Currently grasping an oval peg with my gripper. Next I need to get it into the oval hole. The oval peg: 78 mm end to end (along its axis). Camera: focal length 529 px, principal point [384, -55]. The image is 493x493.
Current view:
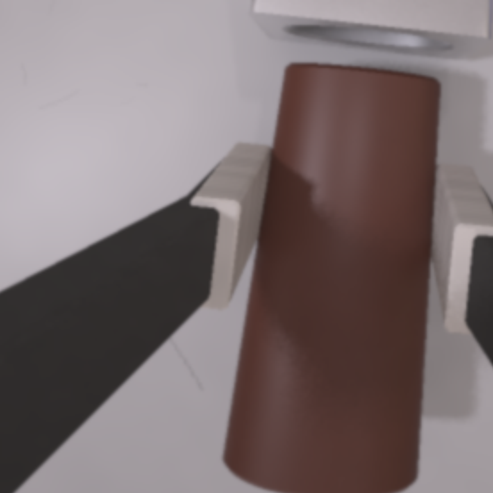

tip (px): [363, 71]
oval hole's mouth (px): [368, 38]
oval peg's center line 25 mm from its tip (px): [351, 181]
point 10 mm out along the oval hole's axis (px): [363, 79]
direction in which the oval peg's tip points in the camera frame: [0.10, -0.93, 0.34]
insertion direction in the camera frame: [0.10, -0.93, 0.35]
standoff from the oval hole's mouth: 7.9 mm
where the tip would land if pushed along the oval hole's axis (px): [367, 39]
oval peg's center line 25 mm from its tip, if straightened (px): [351, 181]
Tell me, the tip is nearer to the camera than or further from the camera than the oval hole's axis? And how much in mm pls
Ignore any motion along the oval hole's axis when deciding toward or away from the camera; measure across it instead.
Hard to tell from this view: somewhere between 7.0 mm nearer and 4.0 mm further. I'd look again from closer, or from another side.
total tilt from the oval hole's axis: 0°
